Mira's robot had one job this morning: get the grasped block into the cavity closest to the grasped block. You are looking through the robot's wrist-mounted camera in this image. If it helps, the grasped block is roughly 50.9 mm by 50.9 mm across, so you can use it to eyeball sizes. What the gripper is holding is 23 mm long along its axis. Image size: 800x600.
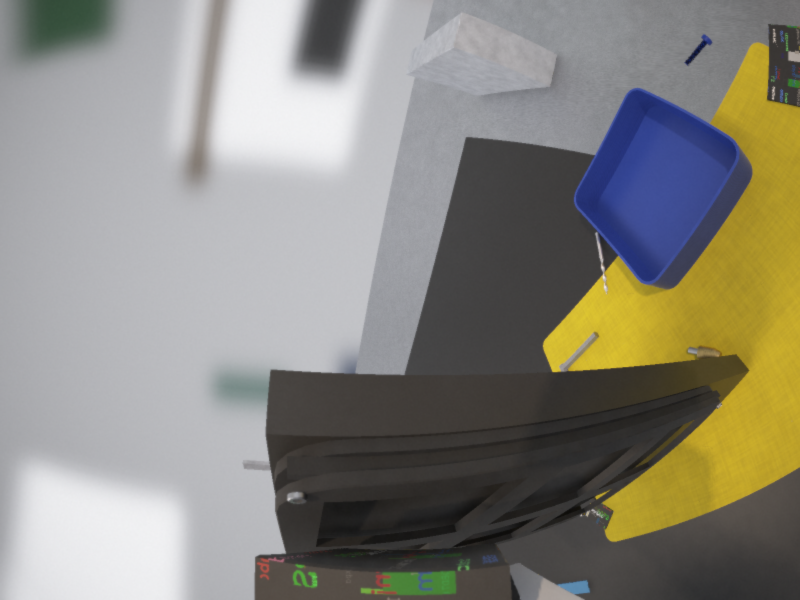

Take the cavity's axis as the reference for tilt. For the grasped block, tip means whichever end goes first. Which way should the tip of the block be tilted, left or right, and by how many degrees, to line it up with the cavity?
Left, 10 degrees
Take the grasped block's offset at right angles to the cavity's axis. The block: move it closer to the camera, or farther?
Farther
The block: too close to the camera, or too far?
Too close
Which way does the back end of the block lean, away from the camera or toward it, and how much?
Away from the camera, 13 degrees.
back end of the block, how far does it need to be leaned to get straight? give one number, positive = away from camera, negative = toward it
-13°
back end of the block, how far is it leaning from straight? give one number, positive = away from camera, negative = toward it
+13°
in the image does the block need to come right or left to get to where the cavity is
right
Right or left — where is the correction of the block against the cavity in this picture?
Right
